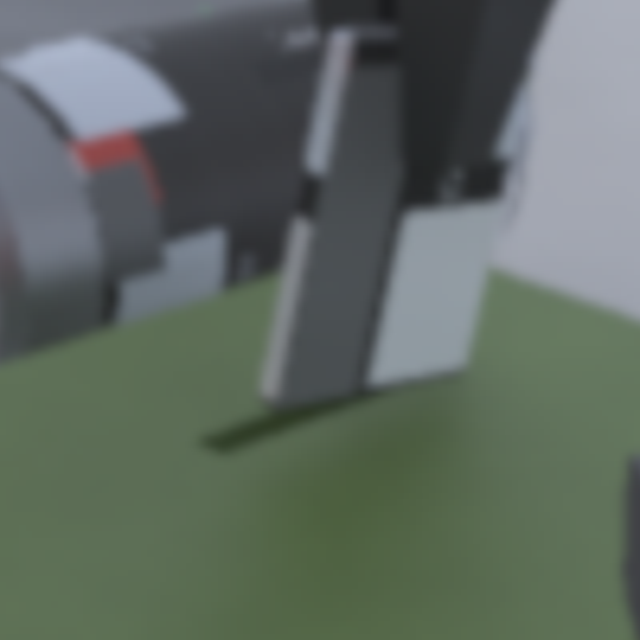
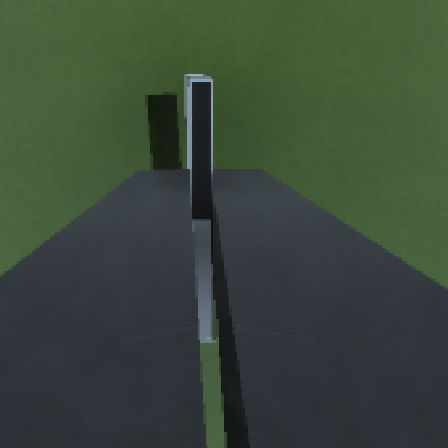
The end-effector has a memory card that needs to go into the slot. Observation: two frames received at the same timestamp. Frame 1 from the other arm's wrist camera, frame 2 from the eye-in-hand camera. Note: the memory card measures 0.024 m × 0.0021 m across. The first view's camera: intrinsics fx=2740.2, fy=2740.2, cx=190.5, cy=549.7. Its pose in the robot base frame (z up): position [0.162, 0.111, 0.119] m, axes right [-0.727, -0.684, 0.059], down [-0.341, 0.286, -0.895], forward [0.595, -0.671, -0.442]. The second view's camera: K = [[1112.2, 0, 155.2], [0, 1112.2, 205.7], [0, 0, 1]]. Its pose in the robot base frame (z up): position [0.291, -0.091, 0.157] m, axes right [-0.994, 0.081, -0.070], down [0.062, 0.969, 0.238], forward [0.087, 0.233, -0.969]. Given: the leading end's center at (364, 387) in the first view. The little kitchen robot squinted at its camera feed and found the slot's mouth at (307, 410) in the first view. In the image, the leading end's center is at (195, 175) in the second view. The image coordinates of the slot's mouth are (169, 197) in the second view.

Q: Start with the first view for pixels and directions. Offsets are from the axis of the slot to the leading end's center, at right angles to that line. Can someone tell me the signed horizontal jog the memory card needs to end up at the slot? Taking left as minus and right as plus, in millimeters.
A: -4.7 mm
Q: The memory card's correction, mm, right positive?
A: -4.7 mm
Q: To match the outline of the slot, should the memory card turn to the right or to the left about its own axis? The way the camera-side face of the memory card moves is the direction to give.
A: right
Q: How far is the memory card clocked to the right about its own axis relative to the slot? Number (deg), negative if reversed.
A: -4
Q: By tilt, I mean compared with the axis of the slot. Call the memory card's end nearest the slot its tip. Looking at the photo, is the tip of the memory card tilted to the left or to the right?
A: To the left.
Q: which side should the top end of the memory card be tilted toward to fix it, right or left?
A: left
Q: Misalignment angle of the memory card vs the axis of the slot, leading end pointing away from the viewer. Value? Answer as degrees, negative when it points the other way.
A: -2
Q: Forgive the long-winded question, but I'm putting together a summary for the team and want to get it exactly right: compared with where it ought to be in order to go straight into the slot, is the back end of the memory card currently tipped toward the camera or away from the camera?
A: Away
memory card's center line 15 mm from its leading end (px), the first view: (399, 224)
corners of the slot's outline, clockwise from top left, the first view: (192, 441), (384, 368), (415, 380), (223, 455)
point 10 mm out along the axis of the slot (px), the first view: (316, 303)
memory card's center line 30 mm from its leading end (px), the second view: (201, 209)
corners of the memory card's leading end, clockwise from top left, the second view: (186, 74), (203, 74), (205, 274), (187, 274)
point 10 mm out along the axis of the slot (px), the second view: (164, 217)
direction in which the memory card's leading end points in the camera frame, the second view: [0.02, -0.13, 0.99]
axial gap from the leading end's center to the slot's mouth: 2.5 mm
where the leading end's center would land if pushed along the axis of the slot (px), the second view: (196, 171)
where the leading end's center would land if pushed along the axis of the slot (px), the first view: (361, 414)
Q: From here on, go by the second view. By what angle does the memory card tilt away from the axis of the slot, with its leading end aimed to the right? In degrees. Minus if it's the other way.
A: -3
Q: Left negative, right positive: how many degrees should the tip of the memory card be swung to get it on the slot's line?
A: 3°
